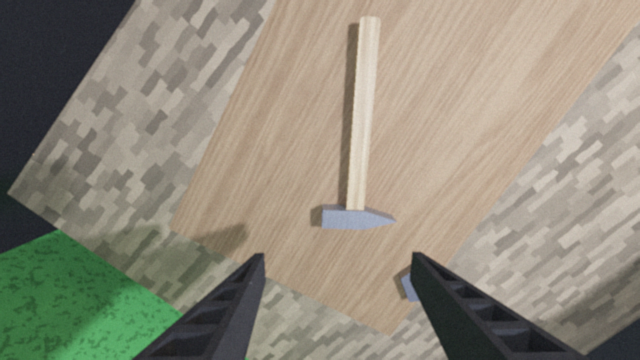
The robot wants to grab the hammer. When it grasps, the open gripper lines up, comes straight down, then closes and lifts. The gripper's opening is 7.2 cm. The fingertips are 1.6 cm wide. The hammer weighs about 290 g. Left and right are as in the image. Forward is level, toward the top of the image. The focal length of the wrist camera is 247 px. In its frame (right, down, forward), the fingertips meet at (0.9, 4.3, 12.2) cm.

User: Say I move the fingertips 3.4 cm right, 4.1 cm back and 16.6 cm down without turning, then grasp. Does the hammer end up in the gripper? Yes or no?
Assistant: No
